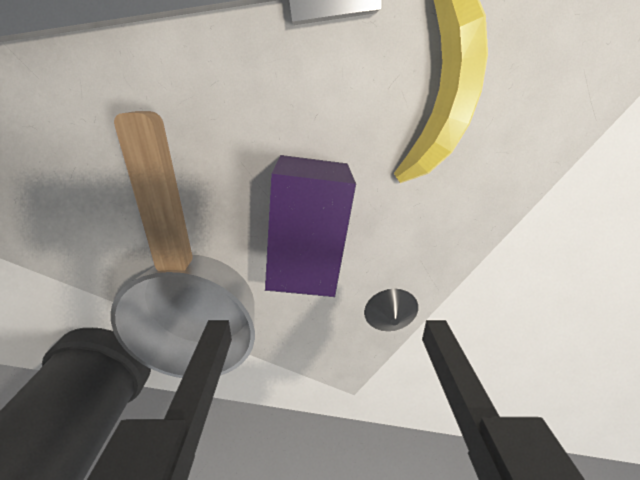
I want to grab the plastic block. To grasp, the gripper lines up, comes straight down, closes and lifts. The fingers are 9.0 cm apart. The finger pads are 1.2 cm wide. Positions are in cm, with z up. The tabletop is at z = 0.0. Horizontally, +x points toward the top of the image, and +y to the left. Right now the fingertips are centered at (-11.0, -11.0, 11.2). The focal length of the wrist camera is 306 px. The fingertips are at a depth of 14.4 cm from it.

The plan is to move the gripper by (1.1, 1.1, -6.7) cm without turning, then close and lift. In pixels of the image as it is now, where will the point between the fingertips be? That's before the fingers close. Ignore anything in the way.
(307, 241)

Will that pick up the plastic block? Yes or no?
Yes
